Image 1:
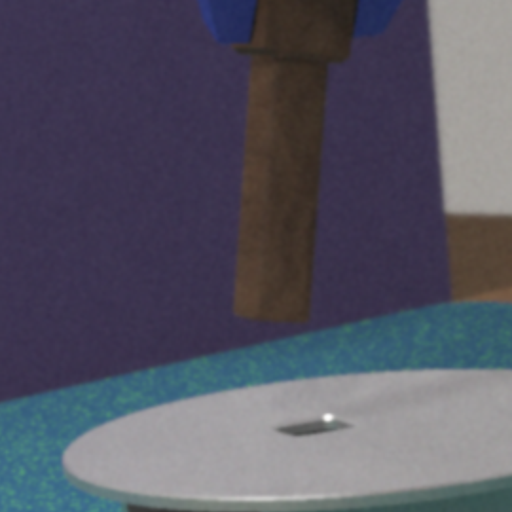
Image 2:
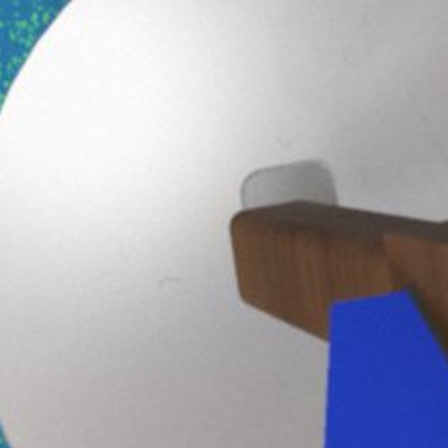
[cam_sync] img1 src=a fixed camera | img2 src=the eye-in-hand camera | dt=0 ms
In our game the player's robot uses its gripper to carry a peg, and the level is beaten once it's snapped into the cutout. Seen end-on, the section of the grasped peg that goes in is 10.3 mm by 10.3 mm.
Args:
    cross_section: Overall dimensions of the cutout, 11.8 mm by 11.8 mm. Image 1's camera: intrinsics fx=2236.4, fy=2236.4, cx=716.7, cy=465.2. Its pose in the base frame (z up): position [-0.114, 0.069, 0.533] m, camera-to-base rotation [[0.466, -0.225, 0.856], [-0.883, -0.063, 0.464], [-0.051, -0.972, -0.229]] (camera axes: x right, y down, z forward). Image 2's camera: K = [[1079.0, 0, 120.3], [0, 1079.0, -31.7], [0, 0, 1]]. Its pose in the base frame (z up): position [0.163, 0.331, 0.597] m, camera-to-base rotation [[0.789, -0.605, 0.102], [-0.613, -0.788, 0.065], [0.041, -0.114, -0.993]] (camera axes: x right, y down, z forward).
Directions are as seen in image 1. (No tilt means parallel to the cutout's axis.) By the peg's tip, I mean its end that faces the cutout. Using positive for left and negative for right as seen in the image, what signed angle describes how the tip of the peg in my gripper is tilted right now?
9°
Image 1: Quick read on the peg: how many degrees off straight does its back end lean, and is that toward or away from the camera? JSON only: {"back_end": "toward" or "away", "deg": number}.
{"back_end": "away", "deg": 4}
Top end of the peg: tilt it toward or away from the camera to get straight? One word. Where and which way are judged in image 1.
toward
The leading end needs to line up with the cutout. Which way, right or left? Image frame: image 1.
right
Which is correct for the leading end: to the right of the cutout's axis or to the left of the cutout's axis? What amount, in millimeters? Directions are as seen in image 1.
5.4 mm left
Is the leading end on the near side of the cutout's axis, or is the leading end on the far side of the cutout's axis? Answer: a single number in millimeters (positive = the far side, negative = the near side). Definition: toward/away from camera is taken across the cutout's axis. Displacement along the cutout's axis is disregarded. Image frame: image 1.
-3.2
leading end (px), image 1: (271, 319)
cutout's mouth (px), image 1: (314, 425)
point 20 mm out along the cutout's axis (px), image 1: (303, 307)
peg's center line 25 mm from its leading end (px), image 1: (282, 165)
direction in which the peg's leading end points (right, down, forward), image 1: [-0.10, 0.99, 0.13]
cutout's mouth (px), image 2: (295, 214)
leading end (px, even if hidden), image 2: (276, 252)
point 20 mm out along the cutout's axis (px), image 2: (332, 235)
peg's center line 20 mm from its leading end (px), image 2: (354, 275)
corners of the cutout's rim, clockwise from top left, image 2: (240, 177), (330, 159), (349, 251), (259, 270)
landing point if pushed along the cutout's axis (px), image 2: (248, 230)
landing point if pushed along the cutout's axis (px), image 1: (282, 432)
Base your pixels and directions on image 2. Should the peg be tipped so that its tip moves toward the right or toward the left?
Its tip should move toward the right.
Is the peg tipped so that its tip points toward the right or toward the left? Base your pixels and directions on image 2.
Its tip points toward the left.
